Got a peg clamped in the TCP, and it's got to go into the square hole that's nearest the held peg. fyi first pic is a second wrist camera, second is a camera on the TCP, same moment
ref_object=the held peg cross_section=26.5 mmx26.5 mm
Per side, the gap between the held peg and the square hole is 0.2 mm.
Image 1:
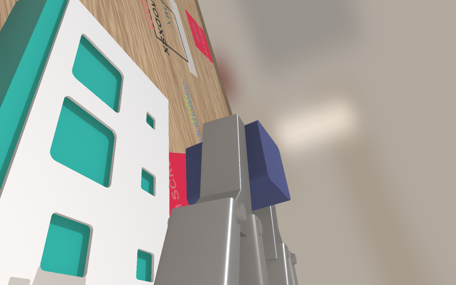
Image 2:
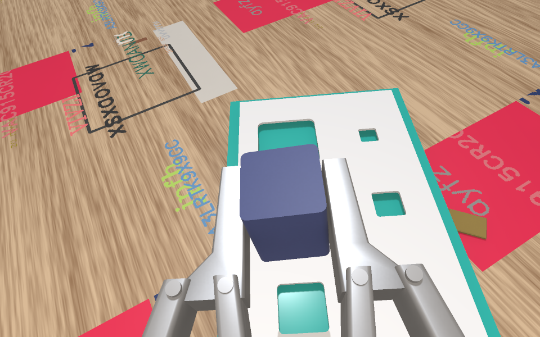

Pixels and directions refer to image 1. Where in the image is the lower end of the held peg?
(203, 184)
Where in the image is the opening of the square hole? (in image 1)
(69, 245)
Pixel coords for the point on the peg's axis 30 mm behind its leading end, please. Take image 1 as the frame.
(266, 163)
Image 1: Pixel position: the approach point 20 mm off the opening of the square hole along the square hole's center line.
(102, 235)
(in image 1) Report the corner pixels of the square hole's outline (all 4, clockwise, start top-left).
(52, 211), (93, 225), (86, 277), (38, 269)
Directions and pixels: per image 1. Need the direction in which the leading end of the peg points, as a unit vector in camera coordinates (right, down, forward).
[-0.88, 0.33, 0.33]
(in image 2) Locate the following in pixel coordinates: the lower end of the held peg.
(292, 227)
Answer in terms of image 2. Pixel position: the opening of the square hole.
(302, 306)
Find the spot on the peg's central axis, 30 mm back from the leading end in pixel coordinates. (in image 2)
(281, 185)
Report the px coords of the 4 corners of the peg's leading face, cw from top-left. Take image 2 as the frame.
(258, 202), (321, 194), (330, 255), (260, 262)
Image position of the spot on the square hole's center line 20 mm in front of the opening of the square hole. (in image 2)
(302, 295)
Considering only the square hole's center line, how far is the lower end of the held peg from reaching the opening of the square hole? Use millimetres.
76.1 mm
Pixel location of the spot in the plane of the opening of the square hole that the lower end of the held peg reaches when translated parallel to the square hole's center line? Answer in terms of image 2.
(295, 291)
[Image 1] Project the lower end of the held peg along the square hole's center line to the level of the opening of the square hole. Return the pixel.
(68, 226)
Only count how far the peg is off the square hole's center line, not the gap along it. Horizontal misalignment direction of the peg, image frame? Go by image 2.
left
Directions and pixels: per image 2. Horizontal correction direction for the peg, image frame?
right
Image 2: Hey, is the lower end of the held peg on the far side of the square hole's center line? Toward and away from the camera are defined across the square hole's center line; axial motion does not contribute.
Yes
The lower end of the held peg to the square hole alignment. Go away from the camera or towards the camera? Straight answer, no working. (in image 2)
Towards
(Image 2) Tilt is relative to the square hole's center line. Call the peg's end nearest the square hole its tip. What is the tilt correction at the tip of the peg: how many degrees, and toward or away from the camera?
1.8° toward the camera
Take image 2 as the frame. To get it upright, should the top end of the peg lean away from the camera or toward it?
away
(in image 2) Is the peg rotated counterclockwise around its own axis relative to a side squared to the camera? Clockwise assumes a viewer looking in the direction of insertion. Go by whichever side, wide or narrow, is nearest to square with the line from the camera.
No
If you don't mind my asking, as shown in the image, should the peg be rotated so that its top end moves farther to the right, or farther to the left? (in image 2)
Its top end should move 5.1° farther to the right.
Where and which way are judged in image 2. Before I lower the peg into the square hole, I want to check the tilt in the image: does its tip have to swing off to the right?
No
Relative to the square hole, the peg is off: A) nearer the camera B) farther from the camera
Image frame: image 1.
B
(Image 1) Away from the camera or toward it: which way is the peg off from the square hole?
away
